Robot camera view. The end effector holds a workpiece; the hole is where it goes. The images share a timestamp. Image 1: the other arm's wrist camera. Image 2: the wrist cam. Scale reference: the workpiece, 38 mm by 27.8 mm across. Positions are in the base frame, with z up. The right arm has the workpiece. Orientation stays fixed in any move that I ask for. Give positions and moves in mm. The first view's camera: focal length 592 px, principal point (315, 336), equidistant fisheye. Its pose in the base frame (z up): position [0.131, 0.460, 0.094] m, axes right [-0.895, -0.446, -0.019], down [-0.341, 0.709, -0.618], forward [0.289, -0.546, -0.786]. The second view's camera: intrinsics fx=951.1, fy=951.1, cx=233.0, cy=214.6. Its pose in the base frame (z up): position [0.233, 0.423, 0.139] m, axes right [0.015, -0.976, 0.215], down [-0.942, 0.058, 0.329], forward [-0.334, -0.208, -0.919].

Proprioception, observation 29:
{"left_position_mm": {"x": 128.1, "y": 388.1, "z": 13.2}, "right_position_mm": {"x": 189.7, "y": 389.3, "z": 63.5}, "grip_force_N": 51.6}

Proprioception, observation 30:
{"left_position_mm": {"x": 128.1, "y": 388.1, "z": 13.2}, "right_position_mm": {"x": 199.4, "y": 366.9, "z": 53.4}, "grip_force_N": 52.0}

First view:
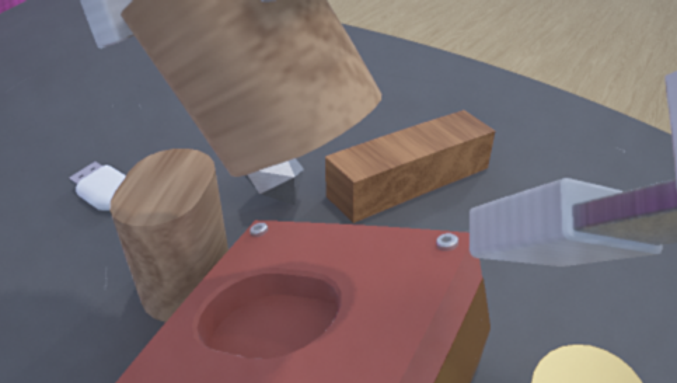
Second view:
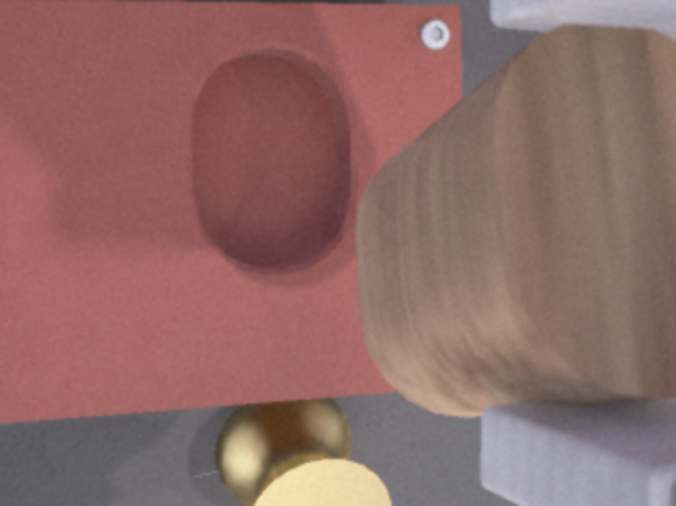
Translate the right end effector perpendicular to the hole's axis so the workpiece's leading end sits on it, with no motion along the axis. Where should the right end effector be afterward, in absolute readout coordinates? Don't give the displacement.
{"x": 217.0, "y": 380.8, "z": 47.6}
